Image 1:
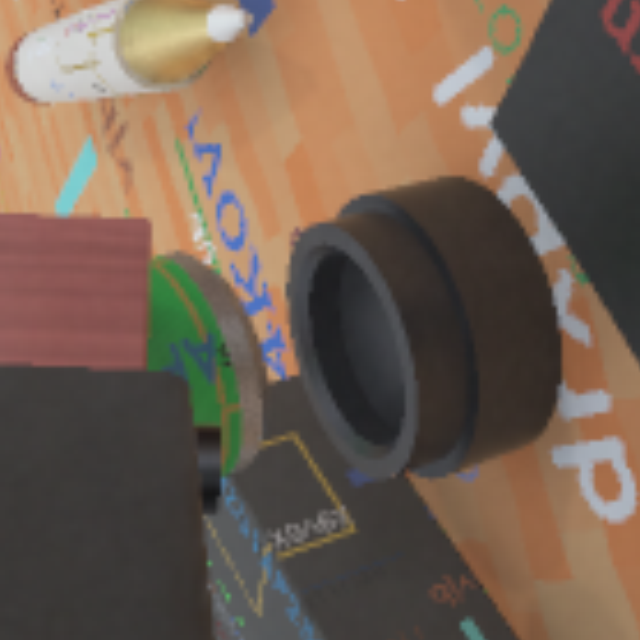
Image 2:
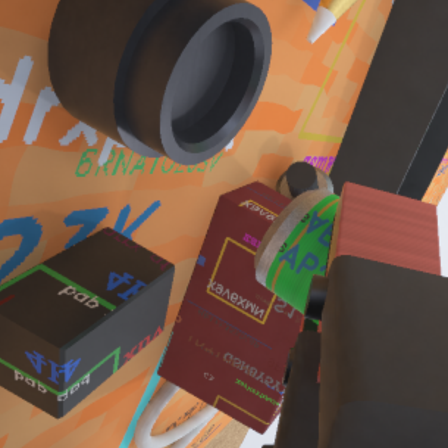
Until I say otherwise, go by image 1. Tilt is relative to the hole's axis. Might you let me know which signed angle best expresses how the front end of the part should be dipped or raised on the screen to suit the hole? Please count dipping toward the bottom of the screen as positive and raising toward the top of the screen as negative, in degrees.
+2°

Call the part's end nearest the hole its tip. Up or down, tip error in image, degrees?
Up 2°

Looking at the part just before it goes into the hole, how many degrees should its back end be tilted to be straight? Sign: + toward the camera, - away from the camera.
-5°

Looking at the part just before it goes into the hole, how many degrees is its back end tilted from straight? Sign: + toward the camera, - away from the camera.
+5°

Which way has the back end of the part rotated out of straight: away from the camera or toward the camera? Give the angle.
Toward the camera, 5°

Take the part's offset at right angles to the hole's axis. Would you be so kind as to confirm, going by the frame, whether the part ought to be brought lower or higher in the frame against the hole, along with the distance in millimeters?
Lower, 3.3 mm

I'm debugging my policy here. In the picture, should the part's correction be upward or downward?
Downward

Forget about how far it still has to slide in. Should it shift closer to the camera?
No

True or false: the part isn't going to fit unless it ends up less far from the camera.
False
